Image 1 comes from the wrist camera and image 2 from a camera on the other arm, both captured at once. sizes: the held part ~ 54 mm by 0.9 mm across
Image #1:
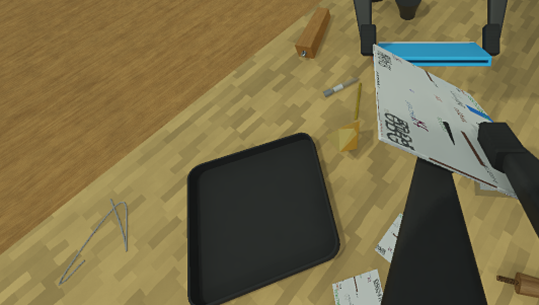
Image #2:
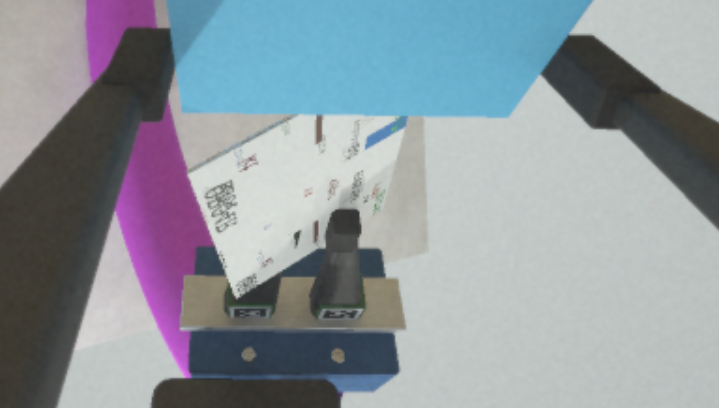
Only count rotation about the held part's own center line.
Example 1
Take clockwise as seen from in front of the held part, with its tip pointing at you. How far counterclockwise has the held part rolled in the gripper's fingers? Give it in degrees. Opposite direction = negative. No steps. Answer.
29

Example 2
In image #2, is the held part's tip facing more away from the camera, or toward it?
toward
